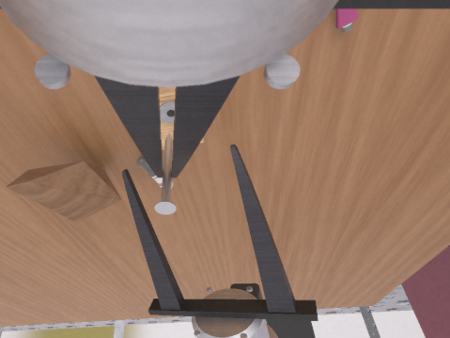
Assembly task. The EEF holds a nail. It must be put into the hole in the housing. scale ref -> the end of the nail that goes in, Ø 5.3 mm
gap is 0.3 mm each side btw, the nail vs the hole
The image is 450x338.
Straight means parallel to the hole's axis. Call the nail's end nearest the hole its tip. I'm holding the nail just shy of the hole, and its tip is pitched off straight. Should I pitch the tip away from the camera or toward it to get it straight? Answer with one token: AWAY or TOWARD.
TOWARD

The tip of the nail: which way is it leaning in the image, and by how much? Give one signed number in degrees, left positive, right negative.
-2°
